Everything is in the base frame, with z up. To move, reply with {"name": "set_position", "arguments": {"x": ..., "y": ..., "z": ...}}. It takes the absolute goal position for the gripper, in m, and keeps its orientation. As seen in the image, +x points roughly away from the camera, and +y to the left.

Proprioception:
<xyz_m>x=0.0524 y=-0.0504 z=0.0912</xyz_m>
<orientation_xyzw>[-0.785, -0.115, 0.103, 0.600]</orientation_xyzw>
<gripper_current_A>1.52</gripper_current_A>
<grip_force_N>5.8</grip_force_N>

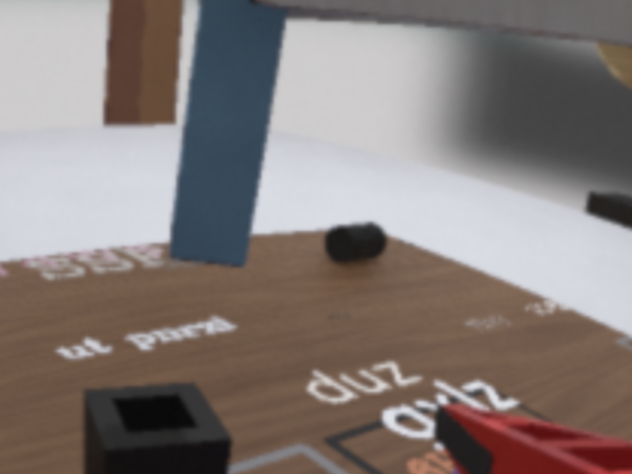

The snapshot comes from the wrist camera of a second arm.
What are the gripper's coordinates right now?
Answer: x=0.0524 y=-0.0504 z=0.0912
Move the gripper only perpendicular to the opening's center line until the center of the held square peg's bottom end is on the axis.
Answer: {"name": "set_position", "arguments": {"x": 0.0488, "y": -0.0441, "z": 0.0912}}
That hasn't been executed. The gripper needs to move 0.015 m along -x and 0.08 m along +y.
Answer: {"name": "set_position", "arguments": {"x": 0.0374, "y": 0.0296, "z": 0.0912}}
